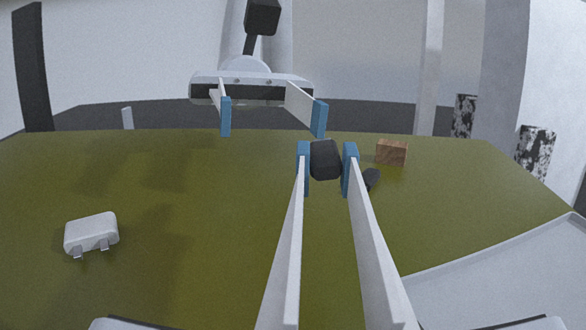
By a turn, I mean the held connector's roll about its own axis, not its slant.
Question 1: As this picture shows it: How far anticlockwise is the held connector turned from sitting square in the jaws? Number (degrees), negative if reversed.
9
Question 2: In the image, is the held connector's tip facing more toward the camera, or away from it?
away
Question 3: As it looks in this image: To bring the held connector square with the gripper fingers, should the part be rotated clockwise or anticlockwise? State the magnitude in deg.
9° clockwise
